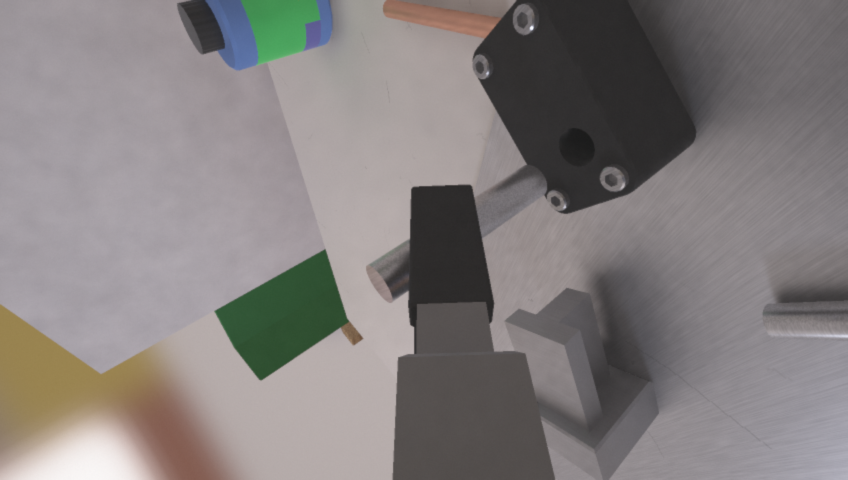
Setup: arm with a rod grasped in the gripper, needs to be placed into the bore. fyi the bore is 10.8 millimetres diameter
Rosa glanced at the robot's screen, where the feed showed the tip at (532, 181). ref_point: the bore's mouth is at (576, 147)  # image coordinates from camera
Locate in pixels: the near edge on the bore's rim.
(591, 138)
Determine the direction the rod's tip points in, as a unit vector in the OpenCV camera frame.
[0.76, -0.50, 0.41]
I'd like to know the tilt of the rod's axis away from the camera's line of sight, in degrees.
48.3 degrees
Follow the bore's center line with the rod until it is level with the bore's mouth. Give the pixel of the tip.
(556, 165)
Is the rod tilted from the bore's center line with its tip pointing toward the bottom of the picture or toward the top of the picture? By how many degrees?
Up, 0.9 degrees
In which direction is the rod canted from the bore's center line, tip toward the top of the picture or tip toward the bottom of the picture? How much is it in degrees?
Up, 0.9 degrees
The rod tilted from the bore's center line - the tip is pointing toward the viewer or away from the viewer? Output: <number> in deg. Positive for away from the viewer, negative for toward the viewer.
-1.1
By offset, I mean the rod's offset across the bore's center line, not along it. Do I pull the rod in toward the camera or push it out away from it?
Pull it in toward the camera, 9 mm.
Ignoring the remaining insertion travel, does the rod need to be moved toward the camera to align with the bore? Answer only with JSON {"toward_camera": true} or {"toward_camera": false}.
{"toward_camera": true}
